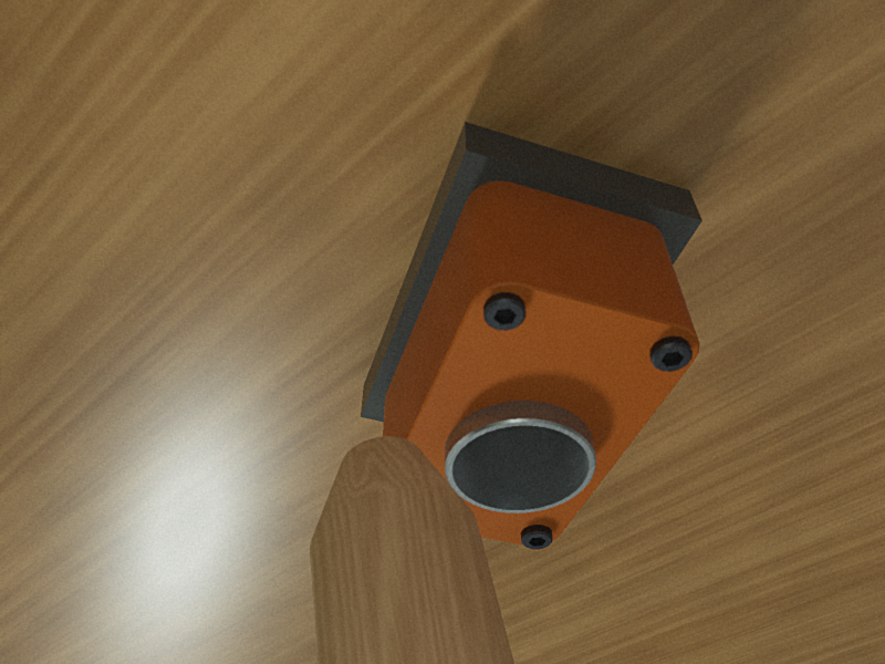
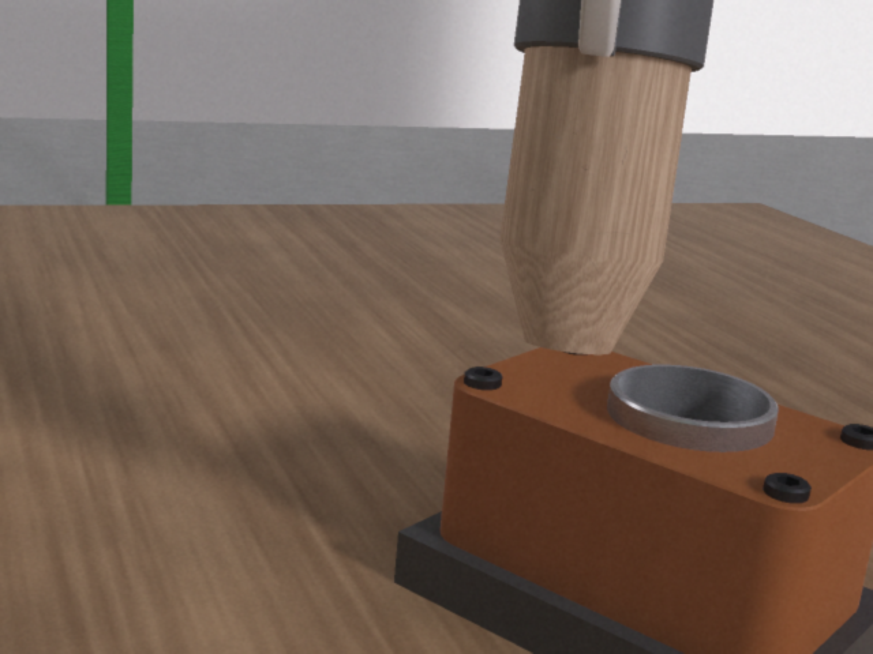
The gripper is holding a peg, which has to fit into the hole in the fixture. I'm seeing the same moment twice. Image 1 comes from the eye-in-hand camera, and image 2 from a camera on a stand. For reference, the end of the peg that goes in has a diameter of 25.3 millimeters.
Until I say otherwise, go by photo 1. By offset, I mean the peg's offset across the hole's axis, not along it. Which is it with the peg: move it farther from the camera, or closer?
Move it farther from the camera, 17.9 mm.
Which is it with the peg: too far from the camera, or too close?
Too close to the camera, 17.9 mm.
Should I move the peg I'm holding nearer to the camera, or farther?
I should move it farther.
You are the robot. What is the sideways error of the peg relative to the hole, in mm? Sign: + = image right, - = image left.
-24.3 mm
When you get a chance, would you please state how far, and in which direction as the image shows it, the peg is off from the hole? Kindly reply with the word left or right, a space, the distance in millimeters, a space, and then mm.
left 24.3 mm
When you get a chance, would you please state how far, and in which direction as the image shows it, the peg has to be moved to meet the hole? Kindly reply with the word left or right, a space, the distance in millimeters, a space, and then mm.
right 24.3 mm
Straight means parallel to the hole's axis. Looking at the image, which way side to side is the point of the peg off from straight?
Left
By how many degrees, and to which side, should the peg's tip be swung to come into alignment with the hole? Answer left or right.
11 degrees, right
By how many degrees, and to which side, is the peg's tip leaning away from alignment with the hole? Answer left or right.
11 degrees, left
